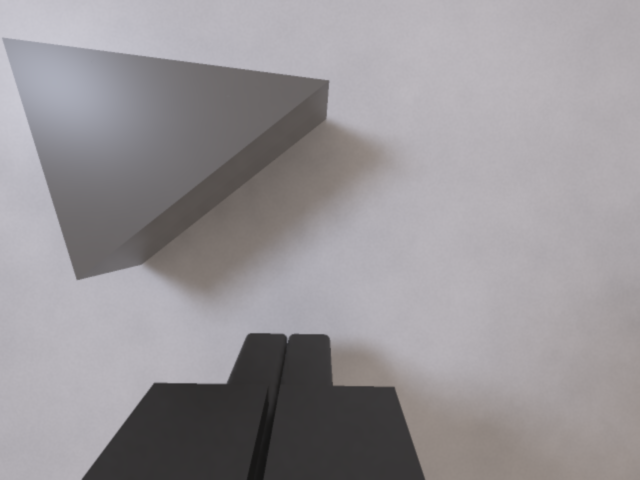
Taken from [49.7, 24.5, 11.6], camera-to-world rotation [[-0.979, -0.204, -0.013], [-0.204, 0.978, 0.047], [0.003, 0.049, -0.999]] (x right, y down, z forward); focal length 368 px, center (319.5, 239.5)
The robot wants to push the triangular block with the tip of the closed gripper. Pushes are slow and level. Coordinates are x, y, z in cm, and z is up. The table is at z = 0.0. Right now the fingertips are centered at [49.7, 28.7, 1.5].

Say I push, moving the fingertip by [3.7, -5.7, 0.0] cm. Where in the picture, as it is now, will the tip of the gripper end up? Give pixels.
[195, 137]

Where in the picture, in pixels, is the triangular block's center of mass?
[164, 147]

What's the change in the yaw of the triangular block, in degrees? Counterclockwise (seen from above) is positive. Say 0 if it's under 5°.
17

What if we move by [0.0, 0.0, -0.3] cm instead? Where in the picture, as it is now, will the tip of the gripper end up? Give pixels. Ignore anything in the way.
[289, 362]

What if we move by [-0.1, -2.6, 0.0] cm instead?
[312, 276]
